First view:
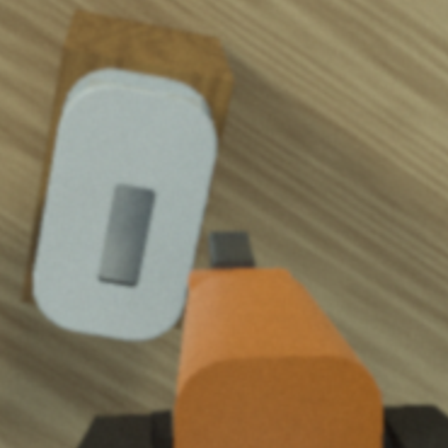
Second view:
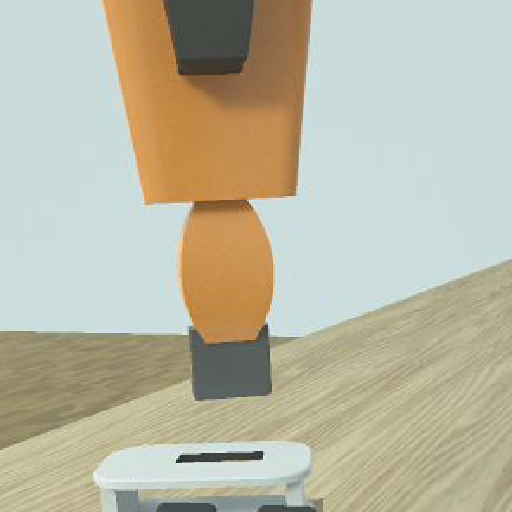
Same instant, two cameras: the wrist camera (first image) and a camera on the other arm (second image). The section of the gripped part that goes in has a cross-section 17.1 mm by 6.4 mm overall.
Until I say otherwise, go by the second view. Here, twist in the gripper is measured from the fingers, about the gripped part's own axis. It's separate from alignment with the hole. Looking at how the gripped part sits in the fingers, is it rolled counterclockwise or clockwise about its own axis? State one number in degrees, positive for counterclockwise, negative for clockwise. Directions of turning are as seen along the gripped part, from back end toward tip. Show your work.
Across its tip, its midline runs from (195,398) to (268,392)
Square in the fingers, that would run from (195,398) to (268,392)
So it's rolled about 0°
Answer: 0
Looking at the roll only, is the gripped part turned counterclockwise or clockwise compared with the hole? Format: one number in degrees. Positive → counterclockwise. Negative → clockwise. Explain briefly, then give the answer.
Across its tip, its midline runs from (195,398) to (268,392)
Matched to the hole, that would run from (195,396) to (268,393)
So it's rolled about 12° counterclockwise
Answer: 12
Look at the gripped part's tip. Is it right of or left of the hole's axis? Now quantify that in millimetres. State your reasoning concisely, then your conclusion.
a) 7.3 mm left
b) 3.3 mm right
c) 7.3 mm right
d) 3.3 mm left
Tip at (231,395), hole at (220,457)
Gap along the axis ≈ 9.2 mm
Pushed straight in, it lands at (234,435)
Its miss has a component of 15.6 px right
Scale that way ≈ 4.68 px/mm
Offset = 15.6 / 4.68 = 3.3 mm
Answer: b
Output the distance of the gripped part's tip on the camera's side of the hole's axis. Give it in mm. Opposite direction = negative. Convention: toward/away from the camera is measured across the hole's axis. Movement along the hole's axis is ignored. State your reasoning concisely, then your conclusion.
The second view: tip at (231,395), hole at (220,457)
The first view: tip at (228,279), hole at (126,236)
Let g be the gap along the axis, d the offset away from the second view's camera, and s the offset to the right in the second view
s ≈ 3.3 mm
In the second view it looks 13.4 mm out along the axis: 0.96 g + 0.27 d = 13.4
In the first view it looks 16.8 mm across the axis (right is positive): 1.0 d - 0.04 s = 16.8
Solving: g = 9.2 mm, d = 16.9 mm
Answer: -16.9
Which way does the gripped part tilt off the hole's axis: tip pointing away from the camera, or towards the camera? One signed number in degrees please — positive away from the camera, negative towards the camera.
0
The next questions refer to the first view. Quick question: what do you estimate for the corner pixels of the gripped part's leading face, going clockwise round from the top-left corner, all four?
(209,232), (246,231), (246,324), (210,325)
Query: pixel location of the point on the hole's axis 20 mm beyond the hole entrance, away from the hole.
(125,276)
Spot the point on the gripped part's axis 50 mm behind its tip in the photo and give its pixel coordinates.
(254,412)
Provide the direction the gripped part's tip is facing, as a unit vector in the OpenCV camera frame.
[-0.06, -0.35, 0.94]
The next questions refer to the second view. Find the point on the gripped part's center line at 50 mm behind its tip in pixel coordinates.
(216,154)
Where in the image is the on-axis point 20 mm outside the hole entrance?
(213,360)
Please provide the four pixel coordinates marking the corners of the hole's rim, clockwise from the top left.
(180,454), (264,451), (262,460), (174,463)
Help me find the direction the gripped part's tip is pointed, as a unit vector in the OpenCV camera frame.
[0.05, 0.96, 0.28]
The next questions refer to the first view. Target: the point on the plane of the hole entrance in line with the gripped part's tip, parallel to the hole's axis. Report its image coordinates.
(224,261)
